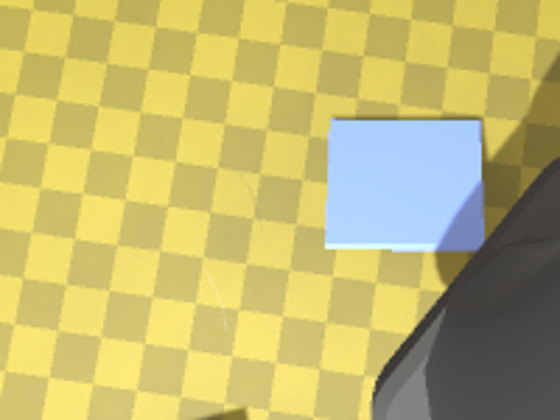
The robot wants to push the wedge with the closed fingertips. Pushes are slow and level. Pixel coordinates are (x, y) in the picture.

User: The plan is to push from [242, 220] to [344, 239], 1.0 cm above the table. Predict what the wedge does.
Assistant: It slides, and turns counterclockwise by about 15° (seen from above).

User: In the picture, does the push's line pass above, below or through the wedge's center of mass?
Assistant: Below it

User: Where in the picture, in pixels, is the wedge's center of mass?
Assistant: [404, 198]

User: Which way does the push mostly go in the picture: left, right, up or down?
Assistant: right
